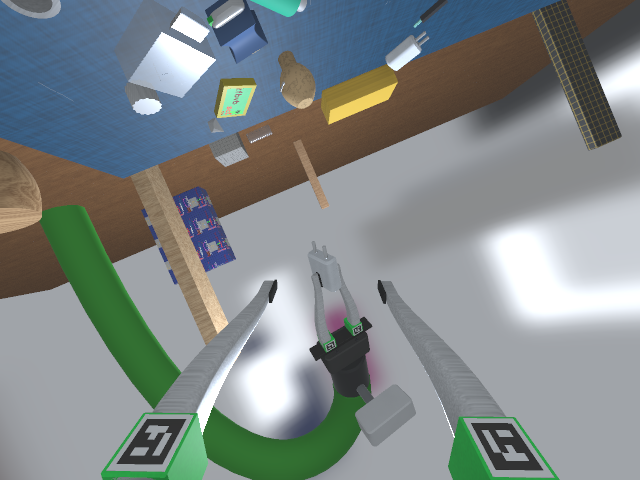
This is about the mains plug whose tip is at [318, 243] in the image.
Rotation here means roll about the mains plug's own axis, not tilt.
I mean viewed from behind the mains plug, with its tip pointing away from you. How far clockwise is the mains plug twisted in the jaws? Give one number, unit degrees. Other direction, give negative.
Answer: 14

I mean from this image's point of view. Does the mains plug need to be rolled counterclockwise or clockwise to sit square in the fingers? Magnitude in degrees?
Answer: 14 deg clockwise

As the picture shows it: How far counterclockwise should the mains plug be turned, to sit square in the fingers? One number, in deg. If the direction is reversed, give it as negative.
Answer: -14
